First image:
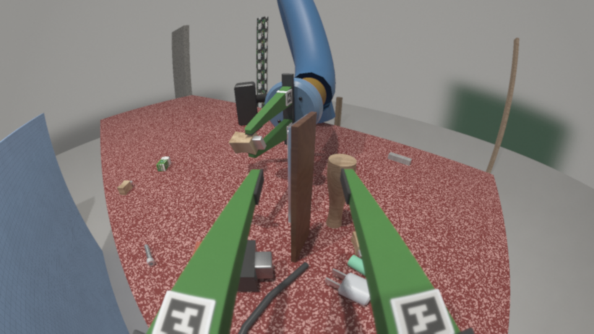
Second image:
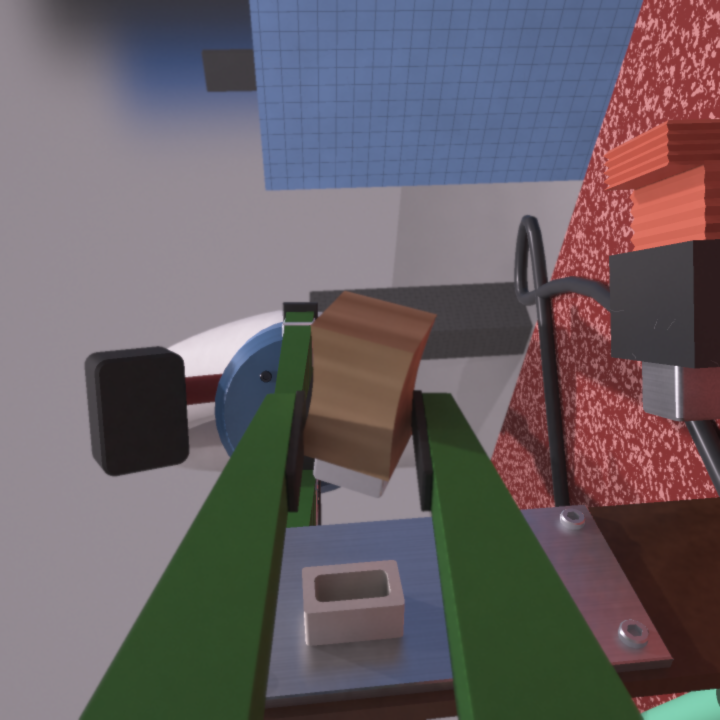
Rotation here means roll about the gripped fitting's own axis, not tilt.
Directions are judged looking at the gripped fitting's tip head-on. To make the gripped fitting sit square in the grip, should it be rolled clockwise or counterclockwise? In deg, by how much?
19° clockwise
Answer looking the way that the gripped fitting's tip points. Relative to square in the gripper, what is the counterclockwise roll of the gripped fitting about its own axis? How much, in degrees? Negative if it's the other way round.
-19
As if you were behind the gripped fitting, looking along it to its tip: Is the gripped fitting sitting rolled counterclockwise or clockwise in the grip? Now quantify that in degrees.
19° clockwise
